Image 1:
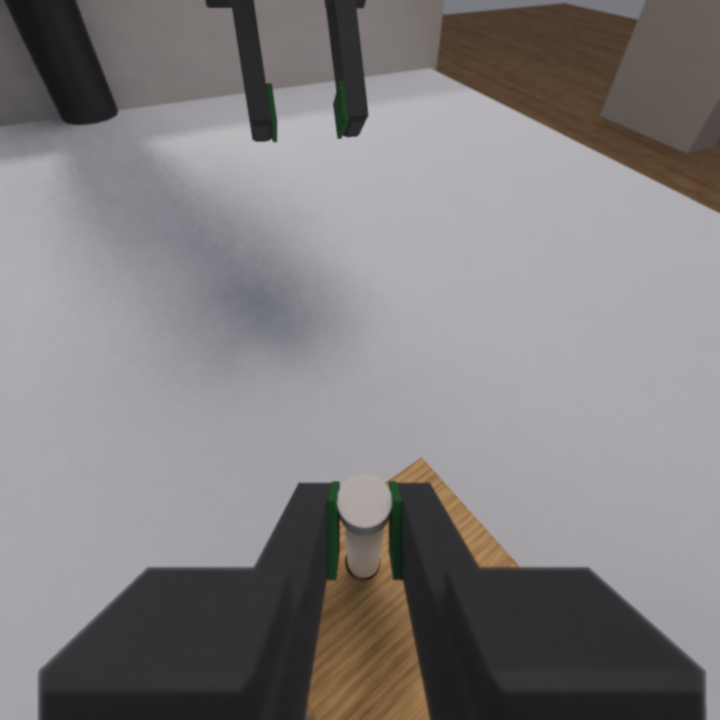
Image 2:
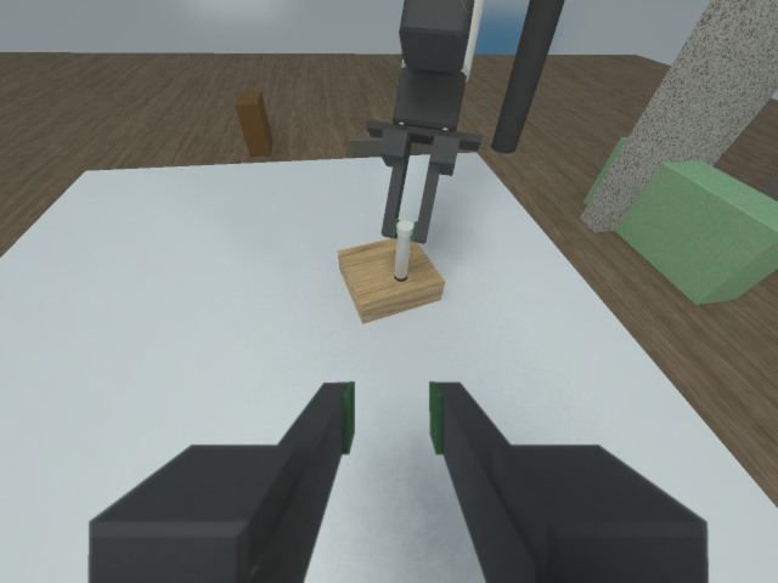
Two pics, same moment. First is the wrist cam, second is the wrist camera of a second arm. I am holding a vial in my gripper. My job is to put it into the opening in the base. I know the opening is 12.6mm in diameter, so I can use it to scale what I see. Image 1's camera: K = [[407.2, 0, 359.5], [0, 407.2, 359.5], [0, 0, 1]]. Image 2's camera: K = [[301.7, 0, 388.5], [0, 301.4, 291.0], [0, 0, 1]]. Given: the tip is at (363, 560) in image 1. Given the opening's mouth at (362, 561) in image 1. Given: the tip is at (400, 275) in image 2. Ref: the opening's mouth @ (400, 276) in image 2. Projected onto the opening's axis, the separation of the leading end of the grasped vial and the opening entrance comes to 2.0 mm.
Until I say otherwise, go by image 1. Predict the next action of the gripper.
It's lined up and straight, so guide it straight in.
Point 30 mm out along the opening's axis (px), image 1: (362, 533)
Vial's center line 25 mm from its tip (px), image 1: (364, 538)
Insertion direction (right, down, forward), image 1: [0.00, 0.66, 0.75]
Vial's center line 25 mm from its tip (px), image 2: (402, 255)
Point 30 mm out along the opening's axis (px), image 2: (403, 252)
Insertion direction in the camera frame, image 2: [-0.04, 0.66, 0.75]
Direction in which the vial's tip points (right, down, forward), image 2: [-0.04, 0.67, 0.74]
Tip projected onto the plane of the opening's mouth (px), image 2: (400, 276)
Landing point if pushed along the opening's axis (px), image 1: (363, 562)
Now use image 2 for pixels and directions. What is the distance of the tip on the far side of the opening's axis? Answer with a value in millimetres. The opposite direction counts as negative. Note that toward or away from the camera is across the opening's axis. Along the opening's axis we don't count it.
0
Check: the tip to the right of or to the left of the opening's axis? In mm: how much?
0 mm
